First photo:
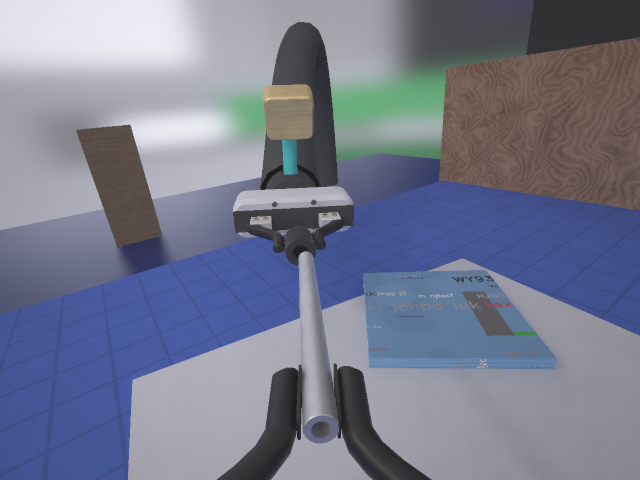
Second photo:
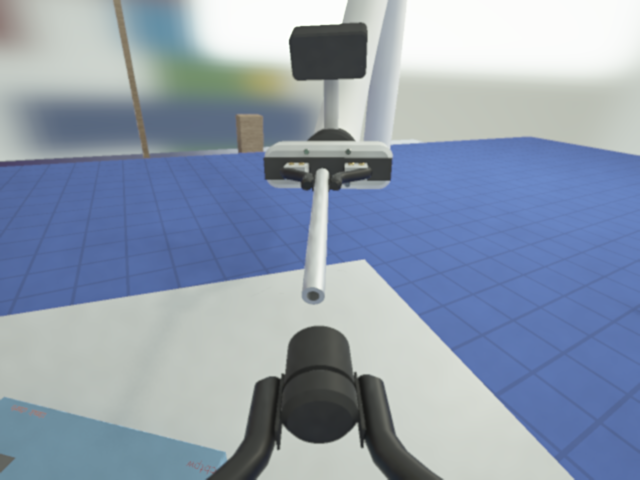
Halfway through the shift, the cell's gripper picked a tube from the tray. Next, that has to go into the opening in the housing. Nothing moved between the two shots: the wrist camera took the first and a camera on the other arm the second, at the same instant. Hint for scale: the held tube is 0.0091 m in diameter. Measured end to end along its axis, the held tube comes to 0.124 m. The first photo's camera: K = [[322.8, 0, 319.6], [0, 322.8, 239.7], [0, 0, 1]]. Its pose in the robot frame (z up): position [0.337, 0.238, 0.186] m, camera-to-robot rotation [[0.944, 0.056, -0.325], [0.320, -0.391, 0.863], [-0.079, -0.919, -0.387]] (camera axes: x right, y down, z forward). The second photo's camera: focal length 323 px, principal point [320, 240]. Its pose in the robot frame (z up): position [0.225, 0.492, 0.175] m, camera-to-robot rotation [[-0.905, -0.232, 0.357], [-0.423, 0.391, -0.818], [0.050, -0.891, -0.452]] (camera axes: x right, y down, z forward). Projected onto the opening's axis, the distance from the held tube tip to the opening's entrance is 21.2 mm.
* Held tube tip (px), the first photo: [305, 258]
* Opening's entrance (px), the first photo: [300, 252]
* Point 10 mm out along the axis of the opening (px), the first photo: [302, 259]
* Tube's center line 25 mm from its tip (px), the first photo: [307, 274]
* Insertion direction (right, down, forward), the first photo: [-0.13, -0.40, 0.91]
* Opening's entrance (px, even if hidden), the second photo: [318, 349]
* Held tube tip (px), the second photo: [313, 296]
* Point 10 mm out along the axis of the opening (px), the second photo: [318, 328]
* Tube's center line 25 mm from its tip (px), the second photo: [316, 257]
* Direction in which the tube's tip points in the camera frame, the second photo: [-0.03, 0.54, -0.84]
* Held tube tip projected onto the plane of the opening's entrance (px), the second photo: [312, 334]
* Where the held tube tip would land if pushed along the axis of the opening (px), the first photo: [303, 244]

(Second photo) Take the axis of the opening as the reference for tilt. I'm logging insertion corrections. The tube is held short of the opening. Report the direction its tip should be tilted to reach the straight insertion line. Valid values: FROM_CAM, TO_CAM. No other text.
TO_CAM

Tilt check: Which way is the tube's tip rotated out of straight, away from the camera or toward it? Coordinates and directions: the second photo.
The tip is rotated 8° away from the camera.

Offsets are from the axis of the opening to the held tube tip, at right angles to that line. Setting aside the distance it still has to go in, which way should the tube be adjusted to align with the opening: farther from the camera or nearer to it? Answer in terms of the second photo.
Farther

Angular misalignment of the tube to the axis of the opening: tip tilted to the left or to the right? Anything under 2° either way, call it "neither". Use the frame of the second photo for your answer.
Left

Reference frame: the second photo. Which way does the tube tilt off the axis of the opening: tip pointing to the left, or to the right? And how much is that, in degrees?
3° left

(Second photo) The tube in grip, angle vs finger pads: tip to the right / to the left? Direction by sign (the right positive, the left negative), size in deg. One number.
3

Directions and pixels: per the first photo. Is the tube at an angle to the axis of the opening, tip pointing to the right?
Yes

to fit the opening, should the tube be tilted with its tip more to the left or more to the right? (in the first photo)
left

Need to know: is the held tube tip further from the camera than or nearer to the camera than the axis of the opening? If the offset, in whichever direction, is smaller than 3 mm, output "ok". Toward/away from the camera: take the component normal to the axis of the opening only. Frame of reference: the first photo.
Nearer

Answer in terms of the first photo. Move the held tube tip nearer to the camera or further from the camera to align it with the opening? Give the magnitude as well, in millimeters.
5.9 mm further
